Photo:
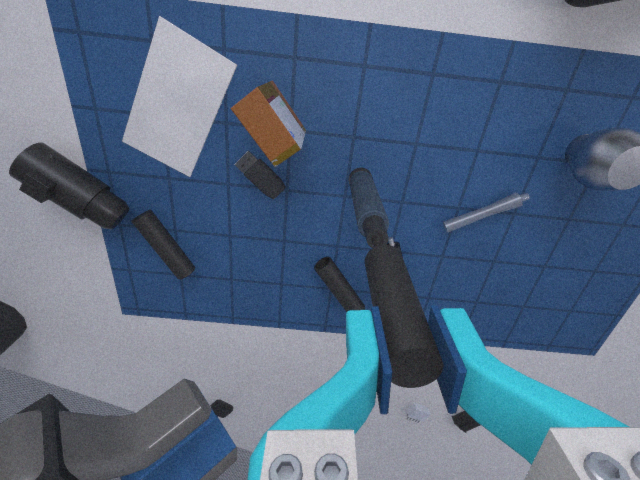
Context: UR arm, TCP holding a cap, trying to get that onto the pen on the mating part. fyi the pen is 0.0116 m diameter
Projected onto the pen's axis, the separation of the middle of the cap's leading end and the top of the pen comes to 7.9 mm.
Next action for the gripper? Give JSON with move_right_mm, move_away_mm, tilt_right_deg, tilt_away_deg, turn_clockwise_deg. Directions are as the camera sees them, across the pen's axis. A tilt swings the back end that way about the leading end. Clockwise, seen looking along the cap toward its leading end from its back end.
{"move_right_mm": 0.1, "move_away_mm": -0.5, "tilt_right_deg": 0, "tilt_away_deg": 0, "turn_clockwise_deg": 0}
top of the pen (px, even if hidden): [380, 250]
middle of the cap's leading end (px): [383, 260]
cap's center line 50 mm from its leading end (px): [409, 351]
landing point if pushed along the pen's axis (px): [380, 251]
